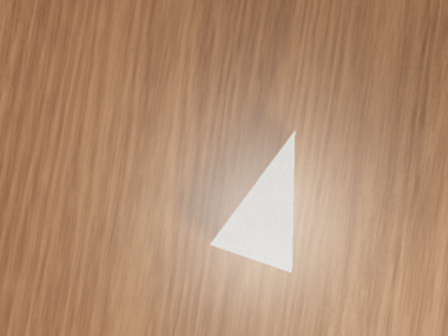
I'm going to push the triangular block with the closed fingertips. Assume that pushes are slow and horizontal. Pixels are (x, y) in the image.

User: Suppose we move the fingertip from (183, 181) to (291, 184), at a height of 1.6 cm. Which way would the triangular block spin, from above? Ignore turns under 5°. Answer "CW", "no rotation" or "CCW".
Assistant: CW

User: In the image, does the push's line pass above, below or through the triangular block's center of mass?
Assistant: Above it

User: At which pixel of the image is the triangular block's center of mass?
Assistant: (265, 216)

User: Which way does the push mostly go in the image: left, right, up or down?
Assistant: right
